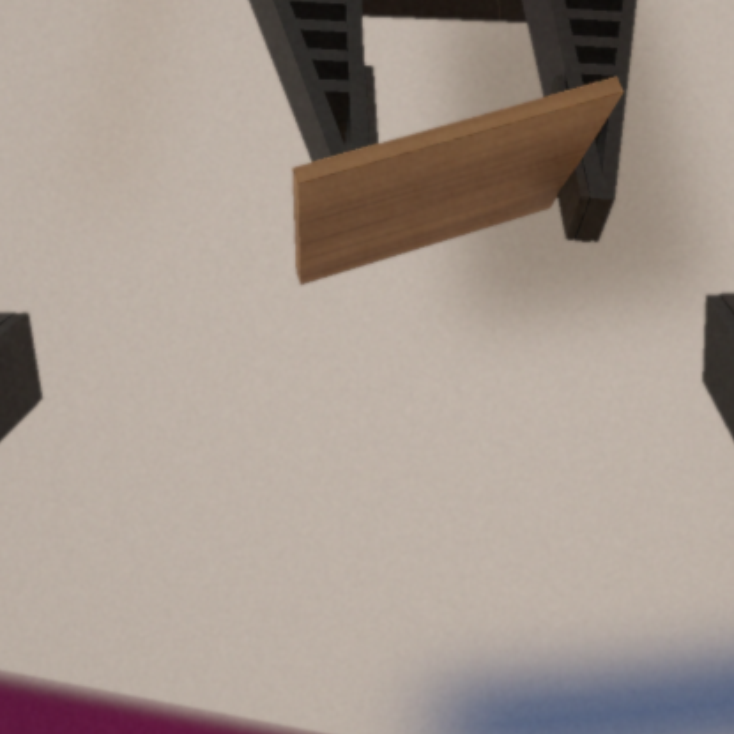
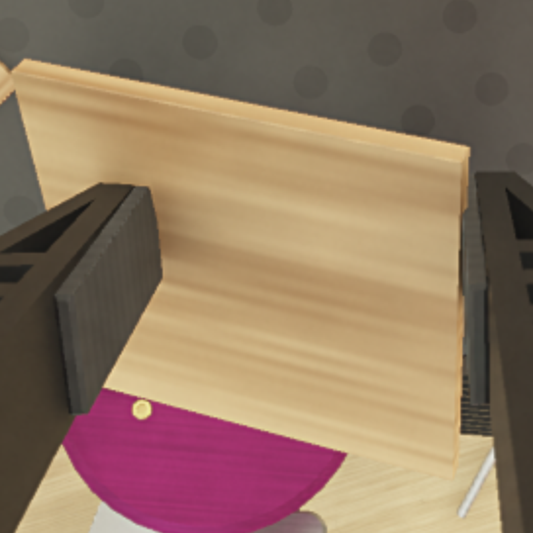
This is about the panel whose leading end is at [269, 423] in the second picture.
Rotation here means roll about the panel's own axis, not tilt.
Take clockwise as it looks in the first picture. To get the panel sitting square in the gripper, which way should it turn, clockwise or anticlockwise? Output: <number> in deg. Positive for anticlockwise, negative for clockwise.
-18
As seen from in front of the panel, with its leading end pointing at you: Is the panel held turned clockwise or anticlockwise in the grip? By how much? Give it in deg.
Anticlockwise, 18 deg
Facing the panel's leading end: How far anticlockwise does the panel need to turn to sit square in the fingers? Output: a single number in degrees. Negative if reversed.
-18
